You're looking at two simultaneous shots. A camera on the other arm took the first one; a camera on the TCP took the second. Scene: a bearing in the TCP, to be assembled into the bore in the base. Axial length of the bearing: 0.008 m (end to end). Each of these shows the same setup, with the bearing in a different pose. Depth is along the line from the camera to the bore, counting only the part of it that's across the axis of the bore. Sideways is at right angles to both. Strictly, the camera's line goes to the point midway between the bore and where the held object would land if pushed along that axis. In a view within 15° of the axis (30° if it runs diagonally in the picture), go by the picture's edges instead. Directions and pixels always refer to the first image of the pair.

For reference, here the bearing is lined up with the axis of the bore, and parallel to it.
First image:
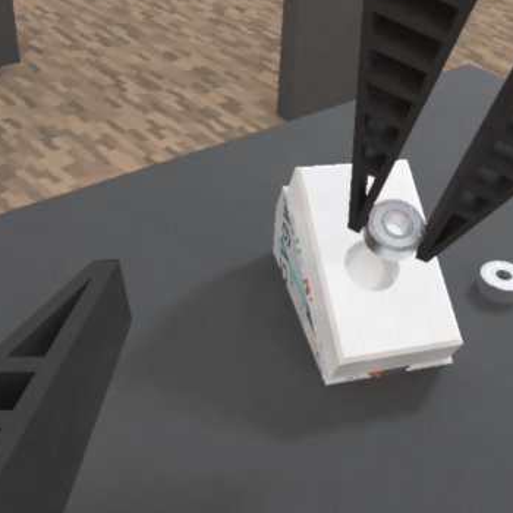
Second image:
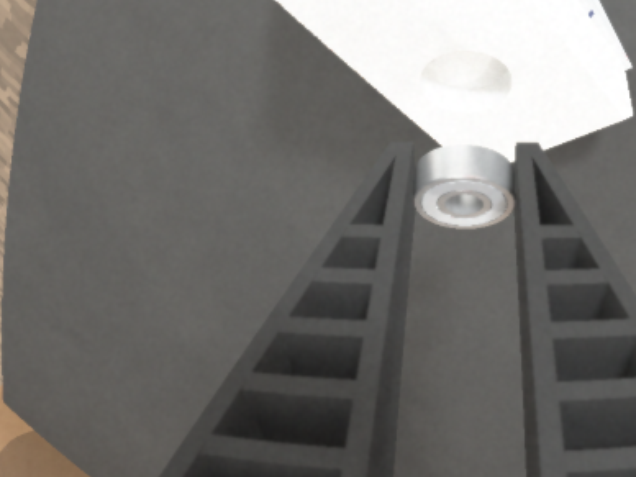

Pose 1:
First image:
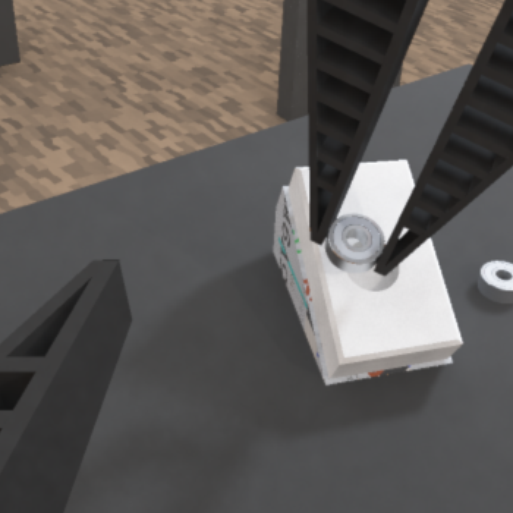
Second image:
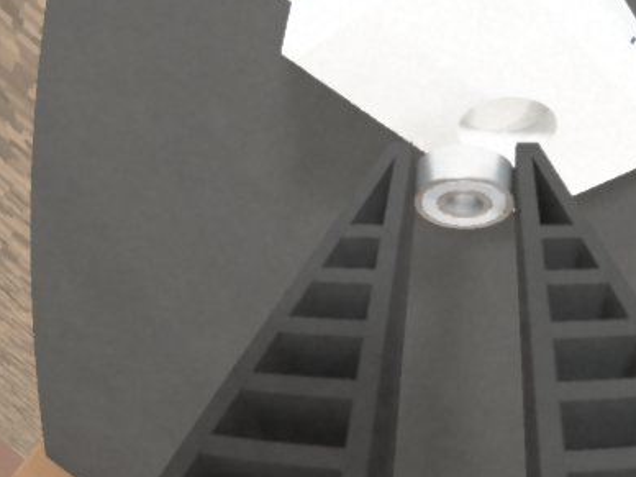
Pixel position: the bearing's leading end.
x=352, y=247

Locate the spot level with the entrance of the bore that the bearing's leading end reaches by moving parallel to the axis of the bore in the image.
x=346, y=258

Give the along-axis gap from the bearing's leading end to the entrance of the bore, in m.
0.009

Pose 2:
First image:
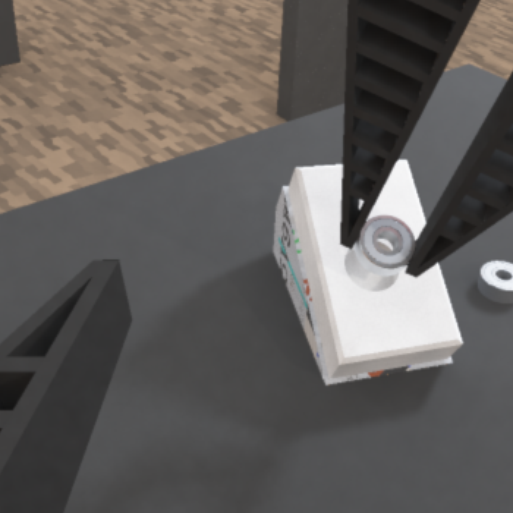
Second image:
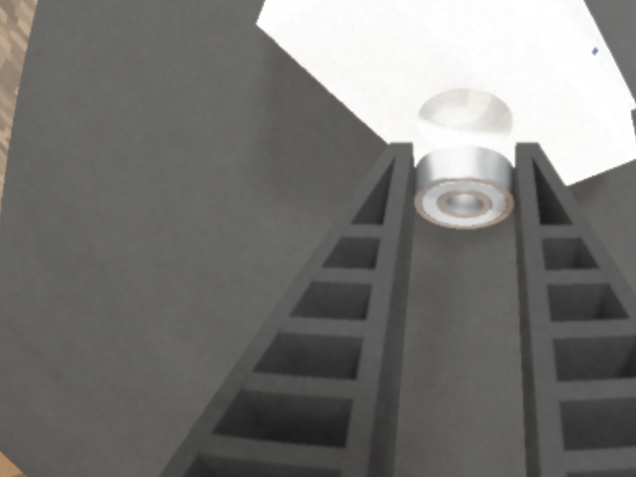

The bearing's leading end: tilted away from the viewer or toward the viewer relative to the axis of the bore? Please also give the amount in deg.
4° away

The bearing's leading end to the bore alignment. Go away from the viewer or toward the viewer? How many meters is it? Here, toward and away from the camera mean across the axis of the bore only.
0.000 m

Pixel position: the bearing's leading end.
x=382, y=249

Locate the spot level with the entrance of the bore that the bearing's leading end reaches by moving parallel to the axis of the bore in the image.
x=372, y=265

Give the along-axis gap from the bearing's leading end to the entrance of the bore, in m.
0.014

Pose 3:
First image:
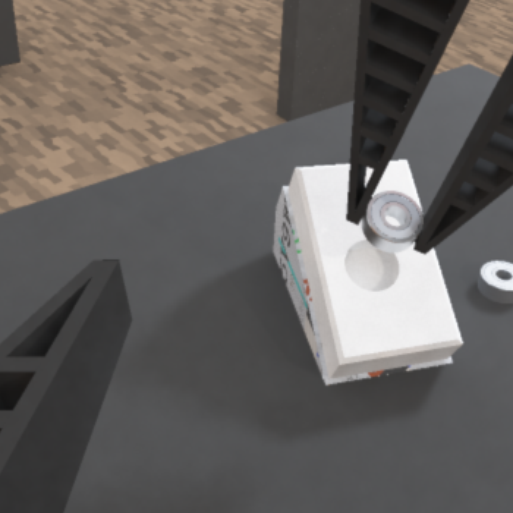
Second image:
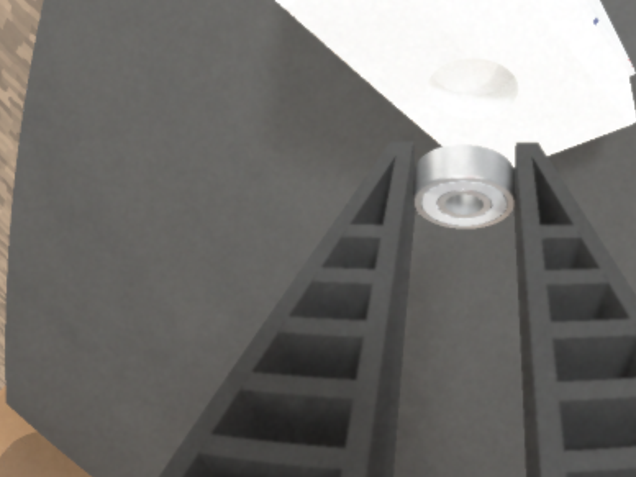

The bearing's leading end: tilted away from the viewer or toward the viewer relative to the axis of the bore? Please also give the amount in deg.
0°

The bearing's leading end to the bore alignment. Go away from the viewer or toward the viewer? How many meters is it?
0.002 m toward

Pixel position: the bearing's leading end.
x=389, y=226

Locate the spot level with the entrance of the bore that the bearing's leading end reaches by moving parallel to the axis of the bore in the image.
x=370, y=257

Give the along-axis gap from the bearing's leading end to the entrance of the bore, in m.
0.025

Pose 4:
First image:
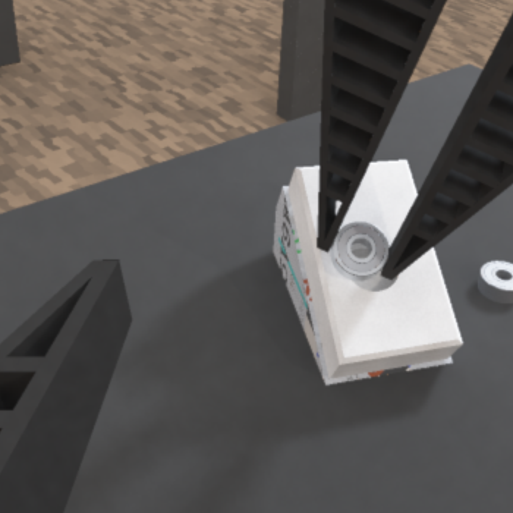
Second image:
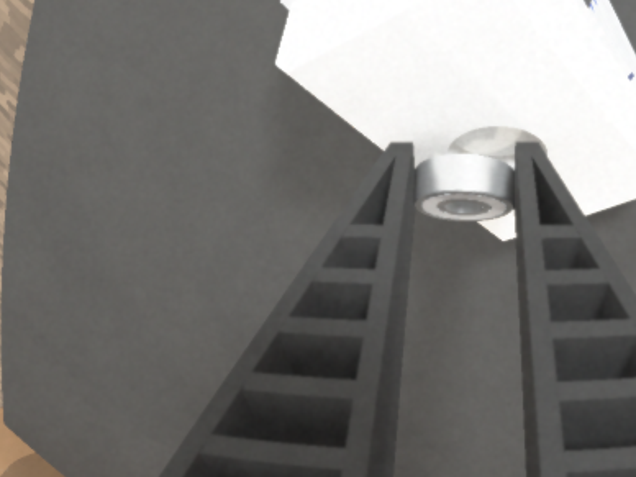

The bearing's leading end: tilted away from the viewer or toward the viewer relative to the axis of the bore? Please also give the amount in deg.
13° away

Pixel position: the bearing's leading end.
x=358, y=253

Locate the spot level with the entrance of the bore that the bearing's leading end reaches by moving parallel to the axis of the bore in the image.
x=355, y=258

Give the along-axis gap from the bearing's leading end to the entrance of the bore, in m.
0.004
